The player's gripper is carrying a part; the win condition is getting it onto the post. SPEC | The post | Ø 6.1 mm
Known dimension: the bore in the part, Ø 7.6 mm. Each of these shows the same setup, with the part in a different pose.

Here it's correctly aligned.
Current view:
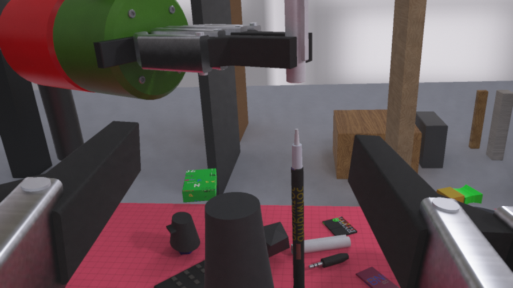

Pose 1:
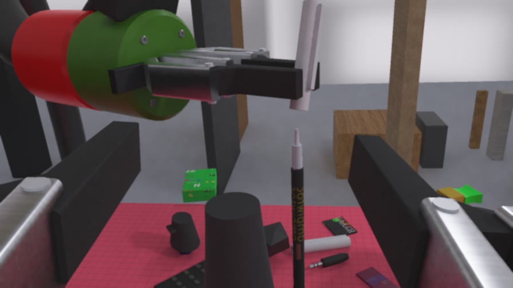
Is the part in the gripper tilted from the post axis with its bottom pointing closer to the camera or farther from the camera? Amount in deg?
Closer, 15°
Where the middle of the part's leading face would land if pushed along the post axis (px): (298, 129)
